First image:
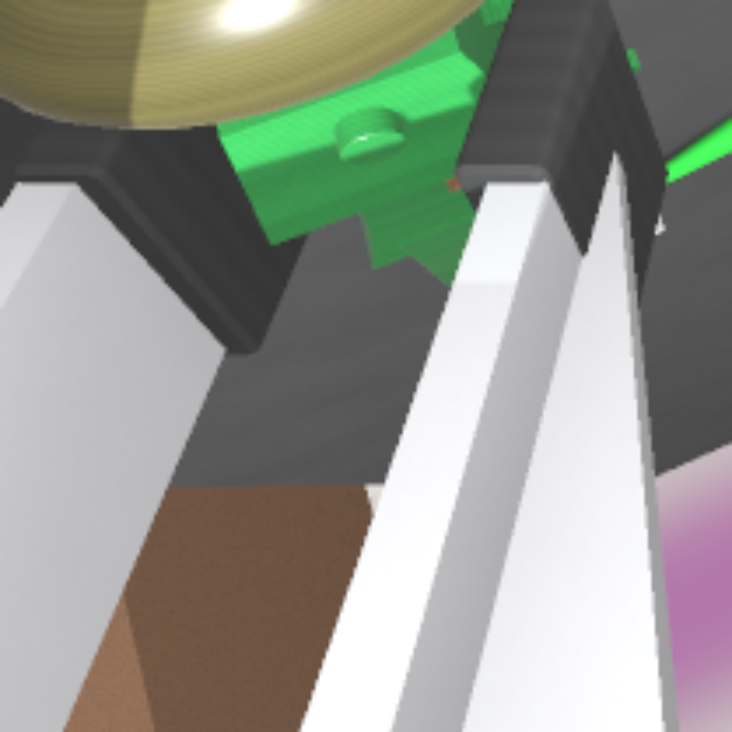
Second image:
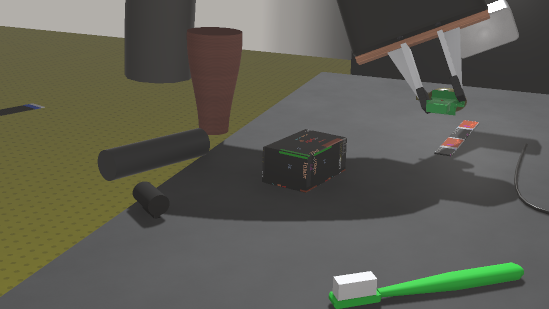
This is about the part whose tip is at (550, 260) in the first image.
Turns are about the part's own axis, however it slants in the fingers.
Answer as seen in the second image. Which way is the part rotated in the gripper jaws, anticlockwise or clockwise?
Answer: Clockwise
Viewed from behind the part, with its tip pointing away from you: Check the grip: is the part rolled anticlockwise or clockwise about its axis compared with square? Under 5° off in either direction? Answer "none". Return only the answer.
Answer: Anticlockwise
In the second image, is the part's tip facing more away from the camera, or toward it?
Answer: Toward
